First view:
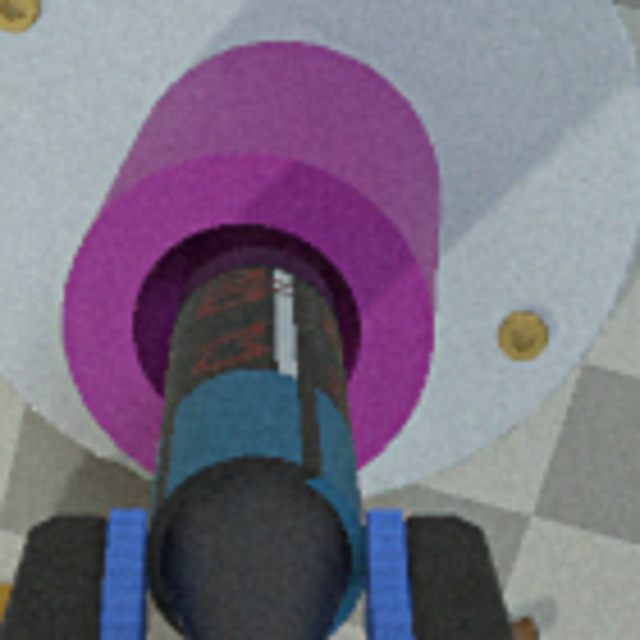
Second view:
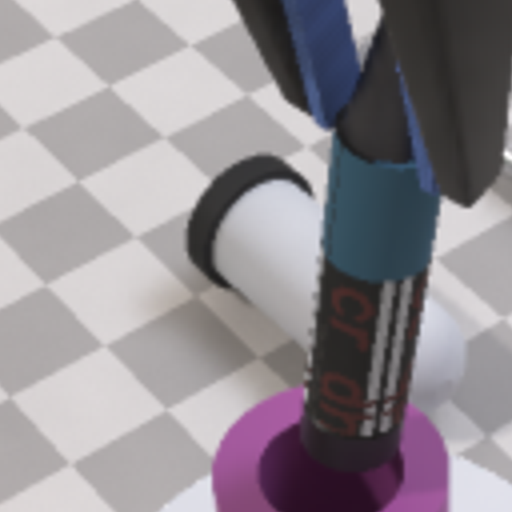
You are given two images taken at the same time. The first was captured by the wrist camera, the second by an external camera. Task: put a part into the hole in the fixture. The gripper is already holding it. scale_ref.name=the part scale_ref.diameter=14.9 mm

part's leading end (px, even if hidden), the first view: (256, 323)
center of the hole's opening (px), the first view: (246, 332)
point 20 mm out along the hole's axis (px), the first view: (223, 416)
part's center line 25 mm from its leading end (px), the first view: (256, 408)
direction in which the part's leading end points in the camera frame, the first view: [0.00, -0.28, 0.96]
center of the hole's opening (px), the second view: (330, 470)
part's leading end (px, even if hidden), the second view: (349, 438)
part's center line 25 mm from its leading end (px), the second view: (367, 315)
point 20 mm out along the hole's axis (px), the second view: (324, 377)
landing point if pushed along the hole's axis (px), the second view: (351, 462)
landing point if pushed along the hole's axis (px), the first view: (261, 302)

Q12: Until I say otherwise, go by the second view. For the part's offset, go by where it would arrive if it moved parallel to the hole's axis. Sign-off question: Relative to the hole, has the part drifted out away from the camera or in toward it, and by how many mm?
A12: Out away from the camera, 1.3 mm

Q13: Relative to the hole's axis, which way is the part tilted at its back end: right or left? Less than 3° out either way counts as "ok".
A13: right

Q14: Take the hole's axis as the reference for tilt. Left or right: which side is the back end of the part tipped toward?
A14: Right

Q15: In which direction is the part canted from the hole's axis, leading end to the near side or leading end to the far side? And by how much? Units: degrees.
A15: 0°

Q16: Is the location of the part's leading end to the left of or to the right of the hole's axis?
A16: right

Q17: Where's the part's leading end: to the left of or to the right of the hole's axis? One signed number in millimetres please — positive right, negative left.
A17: 3.1

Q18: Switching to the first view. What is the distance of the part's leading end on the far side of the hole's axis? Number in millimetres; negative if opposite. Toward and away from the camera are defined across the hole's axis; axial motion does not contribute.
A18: -3.3
